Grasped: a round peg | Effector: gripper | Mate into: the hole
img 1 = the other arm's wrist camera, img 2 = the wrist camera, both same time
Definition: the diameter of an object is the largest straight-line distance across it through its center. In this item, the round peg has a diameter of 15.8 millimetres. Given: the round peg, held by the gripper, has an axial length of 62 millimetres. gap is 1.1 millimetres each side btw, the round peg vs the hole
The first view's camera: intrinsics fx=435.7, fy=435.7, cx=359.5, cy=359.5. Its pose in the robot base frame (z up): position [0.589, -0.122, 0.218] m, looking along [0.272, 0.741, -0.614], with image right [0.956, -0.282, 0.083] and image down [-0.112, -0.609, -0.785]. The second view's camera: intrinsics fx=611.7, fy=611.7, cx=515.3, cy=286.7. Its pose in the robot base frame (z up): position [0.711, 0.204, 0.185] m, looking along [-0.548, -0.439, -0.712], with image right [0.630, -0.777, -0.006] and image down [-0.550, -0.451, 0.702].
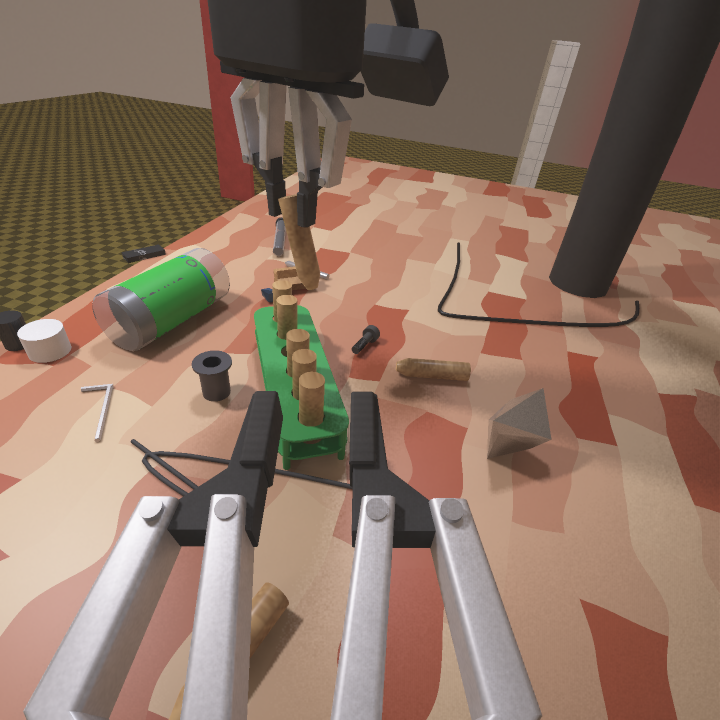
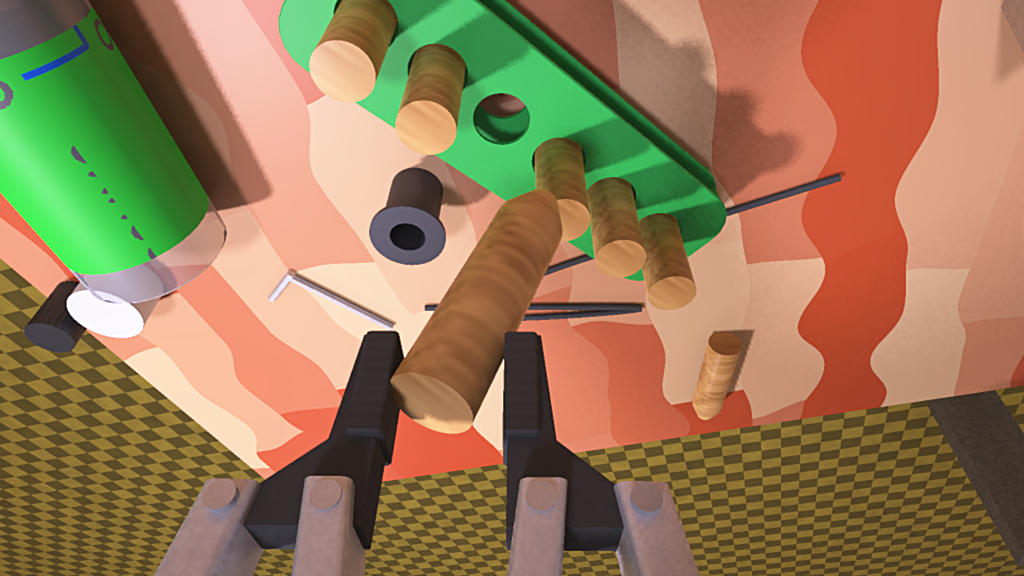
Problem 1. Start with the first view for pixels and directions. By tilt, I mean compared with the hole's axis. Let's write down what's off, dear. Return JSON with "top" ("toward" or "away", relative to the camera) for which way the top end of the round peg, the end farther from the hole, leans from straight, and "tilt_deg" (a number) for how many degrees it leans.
{"top": "away", "tilt_deg": 13.6}
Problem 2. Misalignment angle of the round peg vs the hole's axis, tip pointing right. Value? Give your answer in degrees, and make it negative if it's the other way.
14.0
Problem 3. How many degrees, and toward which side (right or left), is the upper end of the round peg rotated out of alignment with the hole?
14.0° to the left
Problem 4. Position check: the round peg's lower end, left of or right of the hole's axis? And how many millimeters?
right, 14 mm
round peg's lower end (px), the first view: (312, 288)
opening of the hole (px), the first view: (292, 350)
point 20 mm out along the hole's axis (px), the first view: (292, 329)
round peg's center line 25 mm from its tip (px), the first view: (303, 252)
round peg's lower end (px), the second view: (542, 203)
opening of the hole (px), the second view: (501, 119)
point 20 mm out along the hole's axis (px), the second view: (500, 154)
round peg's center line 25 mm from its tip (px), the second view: (505, 269)
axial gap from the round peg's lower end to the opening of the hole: 55 mm
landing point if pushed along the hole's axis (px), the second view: (537, 92)
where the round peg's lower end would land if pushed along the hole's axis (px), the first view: (311, 351)
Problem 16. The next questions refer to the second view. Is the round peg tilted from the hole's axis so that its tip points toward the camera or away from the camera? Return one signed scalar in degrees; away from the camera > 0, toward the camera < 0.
1.1
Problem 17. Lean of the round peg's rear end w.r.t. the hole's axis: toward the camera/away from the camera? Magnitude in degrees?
toward, 1.1 degrees
